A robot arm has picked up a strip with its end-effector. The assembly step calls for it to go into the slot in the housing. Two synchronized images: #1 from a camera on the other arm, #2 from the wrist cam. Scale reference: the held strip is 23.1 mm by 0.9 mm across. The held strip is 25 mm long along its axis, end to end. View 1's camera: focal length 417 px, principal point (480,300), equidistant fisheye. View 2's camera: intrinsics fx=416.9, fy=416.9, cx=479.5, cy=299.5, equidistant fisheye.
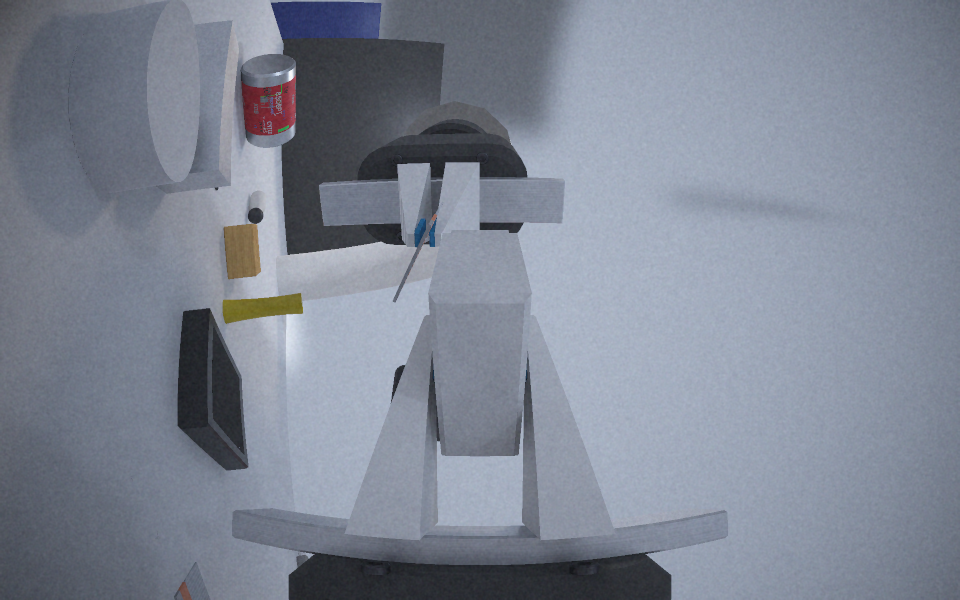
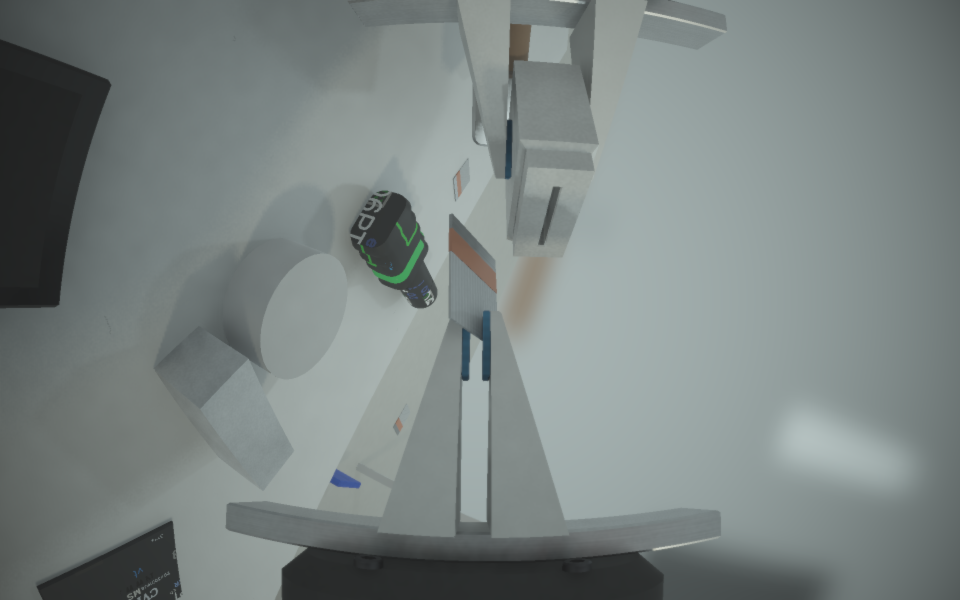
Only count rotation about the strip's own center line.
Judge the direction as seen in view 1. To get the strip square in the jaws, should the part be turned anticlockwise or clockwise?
Anticlockwise
